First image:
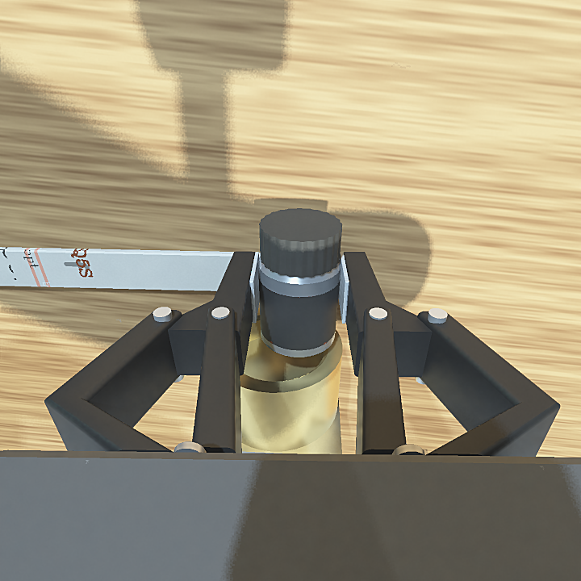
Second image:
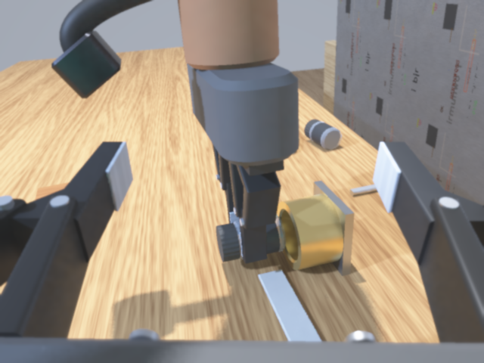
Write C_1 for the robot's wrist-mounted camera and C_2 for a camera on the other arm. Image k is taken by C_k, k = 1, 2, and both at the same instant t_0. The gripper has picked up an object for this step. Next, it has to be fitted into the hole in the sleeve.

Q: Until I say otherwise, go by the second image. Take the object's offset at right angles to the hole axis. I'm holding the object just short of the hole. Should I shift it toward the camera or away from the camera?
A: I should shift it toward the camera.
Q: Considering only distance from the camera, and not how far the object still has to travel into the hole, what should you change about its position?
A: Move it closer to the camera
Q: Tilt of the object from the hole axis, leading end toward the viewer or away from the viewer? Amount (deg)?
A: toward, 1°
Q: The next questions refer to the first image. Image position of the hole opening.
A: (276, 343)
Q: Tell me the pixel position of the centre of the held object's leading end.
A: (297, 336)
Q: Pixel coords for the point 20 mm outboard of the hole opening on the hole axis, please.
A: (275, 299)
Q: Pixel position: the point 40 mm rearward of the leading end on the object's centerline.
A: (300, 239)
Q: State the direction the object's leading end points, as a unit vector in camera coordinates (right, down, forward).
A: [-0.01, 0.84, 0.54]
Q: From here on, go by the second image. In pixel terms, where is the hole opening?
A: (288, 235)
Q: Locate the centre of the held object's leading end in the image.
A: (280, 231)
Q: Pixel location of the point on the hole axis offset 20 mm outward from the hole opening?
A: (261, 241)
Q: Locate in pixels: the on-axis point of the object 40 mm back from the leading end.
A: (227, 242)
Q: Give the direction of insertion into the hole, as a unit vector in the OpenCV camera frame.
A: [0.96, -0.17, 0.21]
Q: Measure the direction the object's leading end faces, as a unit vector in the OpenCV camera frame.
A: [0.97, -0.16, 0.20]
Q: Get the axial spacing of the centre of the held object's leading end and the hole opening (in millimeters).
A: 3.1 mm
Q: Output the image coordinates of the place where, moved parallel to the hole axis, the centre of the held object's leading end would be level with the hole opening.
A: (284, 230)
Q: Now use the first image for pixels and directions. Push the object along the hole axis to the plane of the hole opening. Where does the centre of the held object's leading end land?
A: (297, 342)
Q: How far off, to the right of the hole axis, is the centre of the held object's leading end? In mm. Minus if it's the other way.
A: 7.9
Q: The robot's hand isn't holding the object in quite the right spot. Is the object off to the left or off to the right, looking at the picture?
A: It's off to the right.
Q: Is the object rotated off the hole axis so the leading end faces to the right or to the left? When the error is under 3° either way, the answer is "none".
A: none
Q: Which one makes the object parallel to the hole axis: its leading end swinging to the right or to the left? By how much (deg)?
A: right, 1°
